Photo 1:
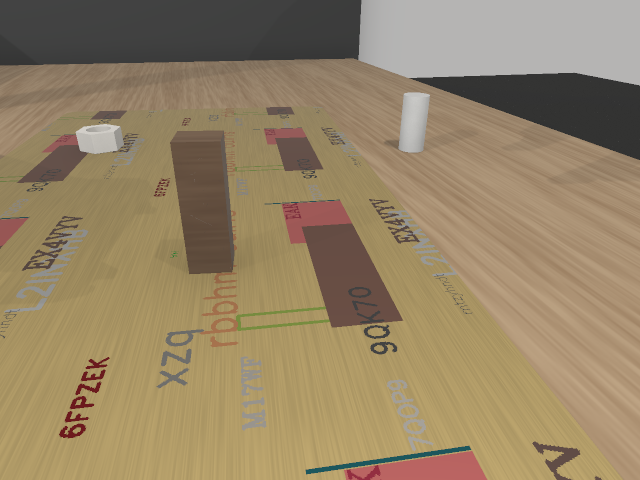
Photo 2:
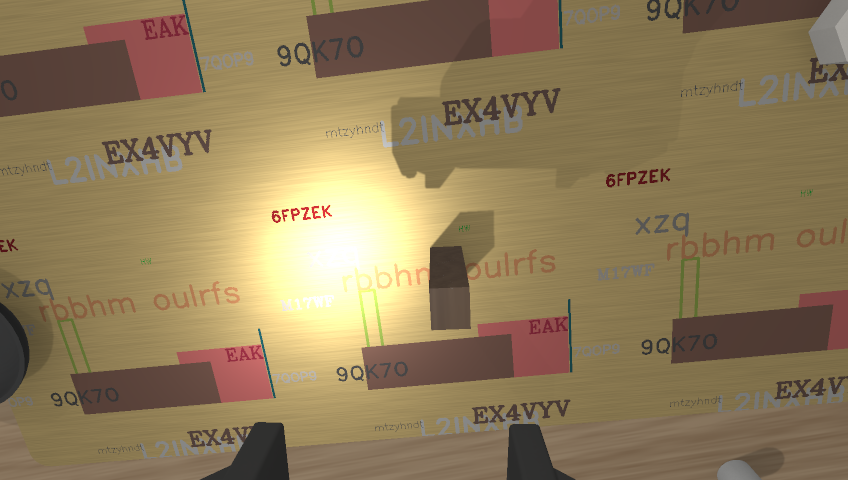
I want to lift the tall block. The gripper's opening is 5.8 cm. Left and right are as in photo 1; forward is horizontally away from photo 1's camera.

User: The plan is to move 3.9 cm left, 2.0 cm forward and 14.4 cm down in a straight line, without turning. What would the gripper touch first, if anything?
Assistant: Nothing
